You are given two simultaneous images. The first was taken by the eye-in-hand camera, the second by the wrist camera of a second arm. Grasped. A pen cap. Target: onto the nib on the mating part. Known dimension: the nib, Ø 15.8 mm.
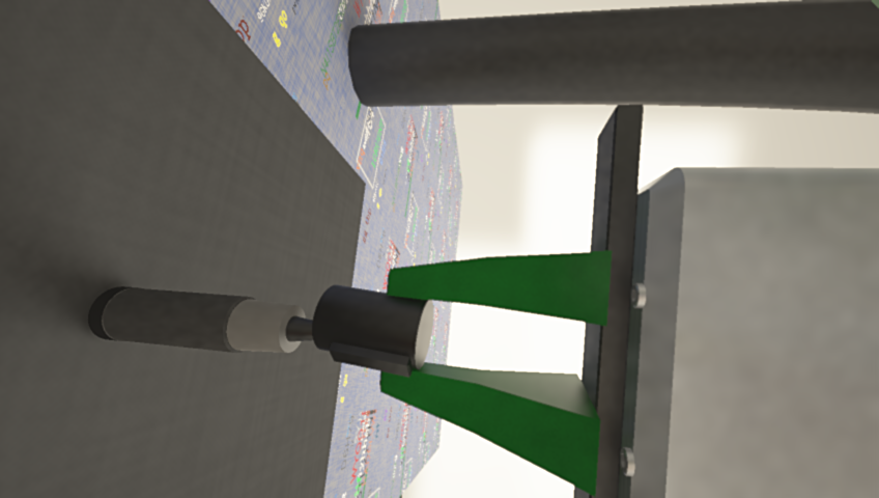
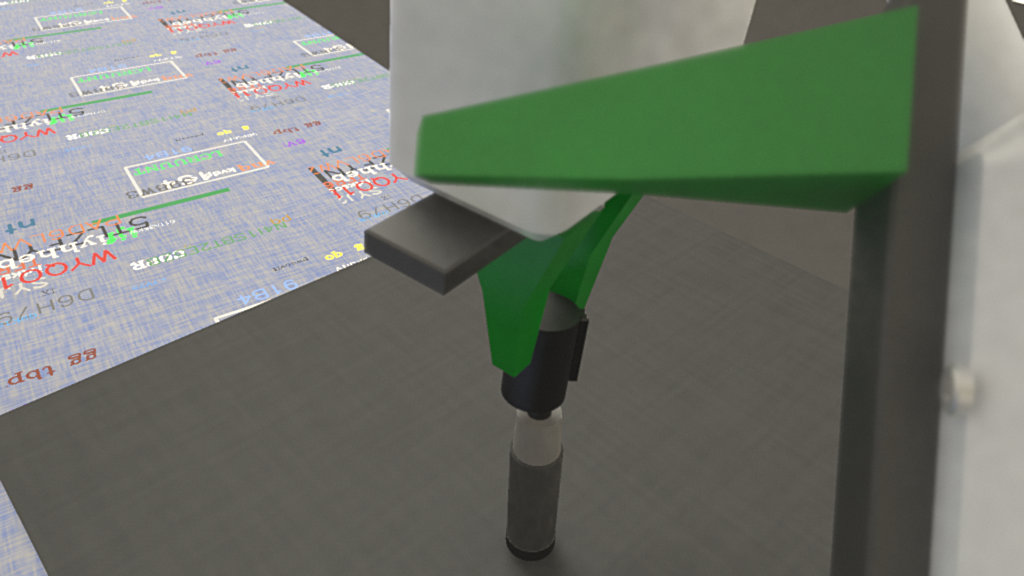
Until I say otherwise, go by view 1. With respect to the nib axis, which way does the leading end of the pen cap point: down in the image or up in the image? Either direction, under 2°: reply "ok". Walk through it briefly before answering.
Leading end at [329, 316]
30 mm back along its center line: [425, 333]
If it were straight, that would be at [427, 324]
The difference has a component of 9.3 px down in the image
At about 3.59 px/mm, that's 9.3 / 3.59 = 2.6 mm
Its rear end leans asin(2.6 / 30) = 5° that way, so its leading end points up in the image
Answer: Up

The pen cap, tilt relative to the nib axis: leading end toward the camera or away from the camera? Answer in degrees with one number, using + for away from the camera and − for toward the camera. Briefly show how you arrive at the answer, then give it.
Leading end at [329, 316]
30 mm back along its center line: [425, 333]
If it were straight, that would be at [427, 324]
The difference has a component of 0.4 px toward the camera
At about 0.64 px/mm, that's 0.4 / 0.64 = 0.6 mm
Its rear end leans asin(0.6 / 30) = 1° that way, so its leading end points away from the camera
Answer: 1
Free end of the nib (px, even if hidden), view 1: [325, 331]
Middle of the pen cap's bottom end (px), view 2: [532, 391]
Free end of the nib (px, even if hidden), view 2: [541, 385]
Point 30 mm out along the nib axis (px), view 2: [546, 307]
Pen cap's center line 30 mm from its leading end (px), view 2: [546, 310]
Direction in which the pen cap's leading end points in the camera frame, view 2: [-0.11, 0.83, 0.54]
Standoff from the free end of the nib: 1.0 mm
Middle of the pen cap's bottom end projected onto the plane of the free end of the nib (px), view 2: [532, 394]
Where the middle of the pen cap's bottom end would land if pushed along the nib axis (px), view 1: [326, 316]
